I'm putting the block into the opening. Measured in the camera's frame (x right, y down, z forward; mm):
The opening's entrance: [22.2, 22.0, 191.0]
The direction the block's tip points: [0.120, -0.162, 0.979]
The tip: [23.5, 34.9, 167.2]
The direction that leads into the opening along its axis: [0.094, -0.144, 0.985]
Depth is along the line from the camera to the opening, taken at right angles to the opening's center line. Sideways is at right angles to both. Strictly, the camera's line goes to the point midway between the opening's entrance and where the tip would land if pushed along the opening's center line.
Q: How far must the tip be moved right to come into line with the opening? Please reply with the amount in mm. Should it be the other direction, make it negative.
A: -2.5
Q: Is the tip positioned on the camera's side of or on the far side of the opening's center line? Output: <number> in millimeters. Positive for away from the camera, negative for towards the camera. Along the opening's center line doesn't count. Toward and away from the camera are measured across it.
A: 9.7
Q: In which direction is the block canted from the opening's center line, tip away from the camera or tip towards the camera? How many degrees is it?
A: 1° towards
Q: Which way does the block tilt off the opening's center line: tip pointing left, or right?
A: Right
